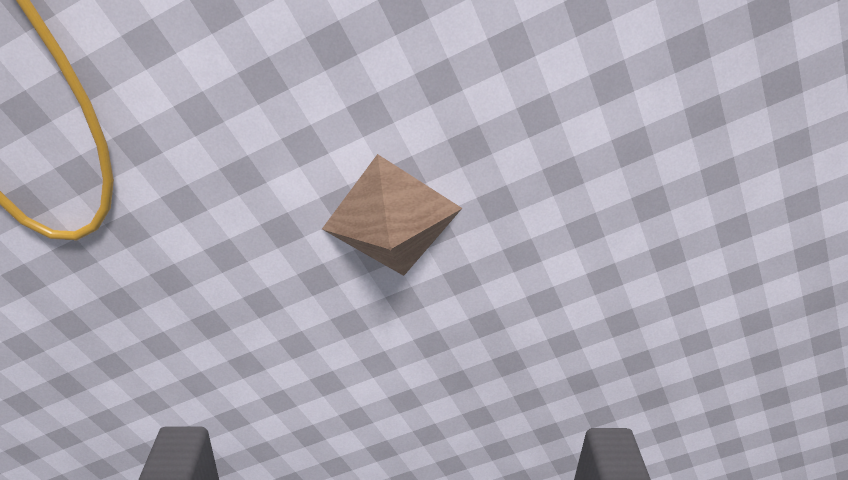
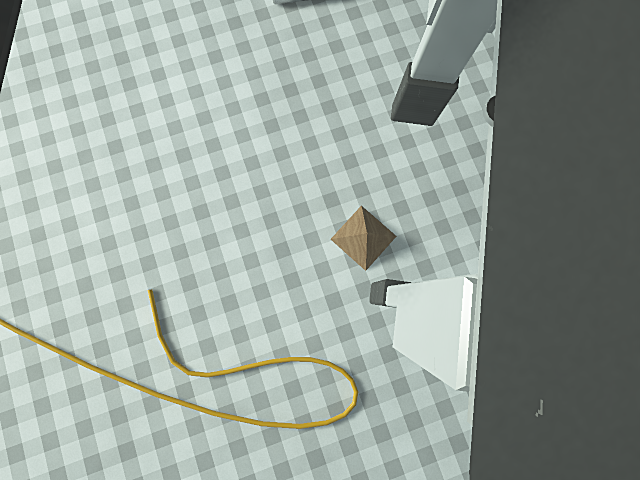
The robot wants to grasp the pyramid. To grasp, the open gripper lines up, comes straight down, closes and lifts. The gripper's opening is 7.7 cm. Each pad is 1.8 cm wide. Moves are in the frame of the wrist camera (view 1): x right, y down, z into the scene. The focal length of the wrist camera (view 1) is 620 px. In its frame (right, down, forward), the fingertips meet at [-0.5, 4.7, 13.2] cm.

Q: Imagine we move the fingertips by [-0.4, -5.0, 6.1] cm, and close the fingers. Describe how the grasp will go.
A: It slips out of the fingers as they lift.

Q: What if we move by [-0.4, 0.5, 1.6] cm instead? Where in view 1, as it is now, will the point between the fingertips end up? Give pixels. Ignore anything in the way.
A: [384, 456]

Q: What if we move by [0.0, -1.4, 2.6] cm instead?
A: [402, 370]

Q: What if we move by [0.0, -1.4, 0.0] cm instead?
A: [398, 393]

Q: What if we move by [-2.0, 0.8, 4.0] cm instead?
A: [333, 438]
